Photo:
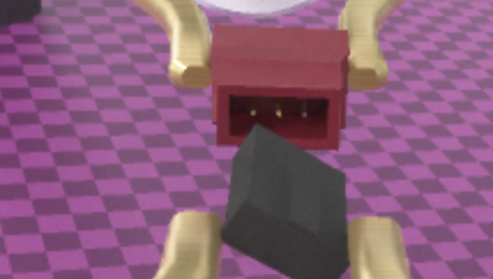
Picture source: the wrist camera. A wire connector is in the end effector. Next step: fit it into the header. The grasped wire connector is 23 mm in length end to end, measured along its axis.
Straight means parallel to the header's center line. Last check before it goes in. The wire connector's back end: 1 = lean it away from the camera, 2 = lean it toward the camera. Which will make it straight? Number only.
2
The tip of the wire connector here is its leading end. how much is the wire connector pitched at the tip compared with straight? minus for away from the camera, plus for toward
+3°
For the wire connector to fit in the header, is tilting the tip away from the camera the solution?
Yes
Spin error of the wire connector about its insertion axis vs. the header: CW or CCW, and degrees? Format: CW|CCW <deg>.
CW 31
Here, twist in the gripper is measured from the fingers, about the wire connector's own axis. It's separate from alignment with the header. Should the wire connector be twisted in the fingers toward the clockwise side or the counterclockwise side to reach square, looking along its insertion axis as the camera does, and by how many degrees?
the counterclockwise side, 31 degrees
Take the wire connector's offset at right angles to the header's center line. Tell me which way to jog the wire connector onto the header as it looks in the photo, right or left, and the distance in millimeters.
Left, 1.9 millimeters
